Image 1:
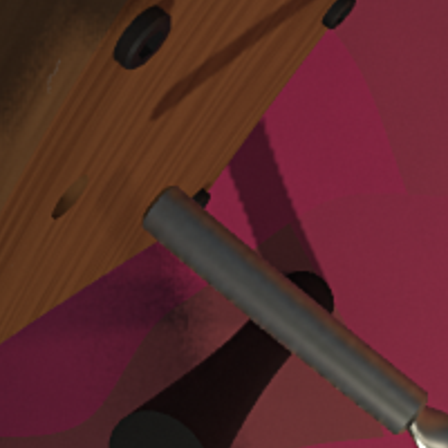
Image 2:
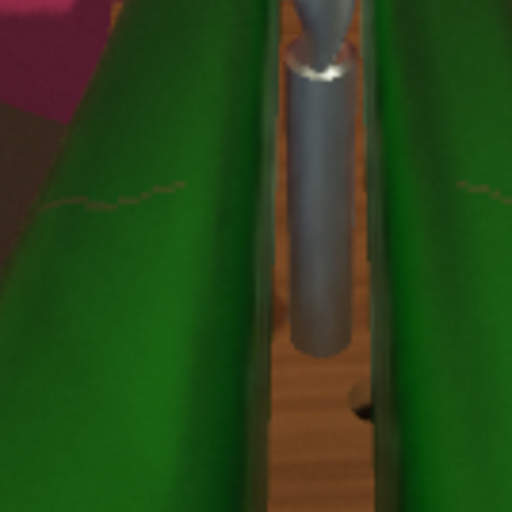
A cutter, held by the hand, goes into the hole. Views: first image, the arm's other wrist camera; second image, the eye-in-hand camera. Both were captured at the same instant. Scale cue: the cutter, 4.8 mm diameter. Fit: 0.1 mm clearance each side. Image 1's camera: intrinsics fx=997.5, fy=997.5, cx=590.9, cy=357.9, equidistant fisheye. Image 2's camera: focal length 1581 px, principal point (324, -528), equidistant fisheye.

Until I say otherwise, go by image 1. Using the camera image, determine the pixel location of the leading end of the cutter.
(155, 203)
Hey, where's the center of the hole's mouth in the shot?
(70, 197)
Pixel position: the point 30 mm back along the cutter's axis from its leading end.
(414, 416)
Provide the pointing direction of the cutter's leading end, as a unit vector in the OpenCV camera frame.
[-0.75, -0.63, -0.22]
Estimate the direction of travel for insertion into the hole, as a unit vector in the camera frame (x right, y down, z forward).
[-0.75, -0.63, -0.22]
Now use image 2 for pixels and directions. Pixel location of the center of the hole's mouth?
(378, 399)
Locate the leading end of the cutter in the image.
(321, 338)
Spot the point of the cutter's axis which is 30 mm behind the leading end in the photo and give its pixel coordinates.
(320, 50)
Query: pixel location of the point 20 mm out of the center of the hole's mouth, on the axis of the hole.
(385, 234)
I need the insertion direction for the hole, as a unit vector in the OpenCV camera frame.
[0.00, 0.94, 0.33]
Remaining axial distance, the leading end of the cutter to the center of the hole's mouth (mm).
6.9 mm
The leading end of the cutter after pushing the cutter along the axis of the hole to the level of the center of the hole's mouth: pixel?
(321, 390)
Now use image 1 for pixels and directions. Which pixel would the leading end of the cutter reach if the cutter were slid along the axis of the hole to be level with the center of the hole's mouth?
(100, 155)
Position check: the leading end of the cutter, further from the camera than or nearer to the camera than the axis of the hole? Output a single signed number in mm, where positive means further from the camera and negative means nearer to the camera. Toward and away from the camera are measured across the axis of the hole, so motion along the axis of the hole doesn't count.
-1.1
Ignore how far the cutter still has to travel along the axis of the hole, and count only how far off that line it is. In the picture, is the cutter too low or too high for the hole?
It's too high in the picture.
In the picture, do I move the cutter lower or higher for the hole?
Move it lower in the picture.
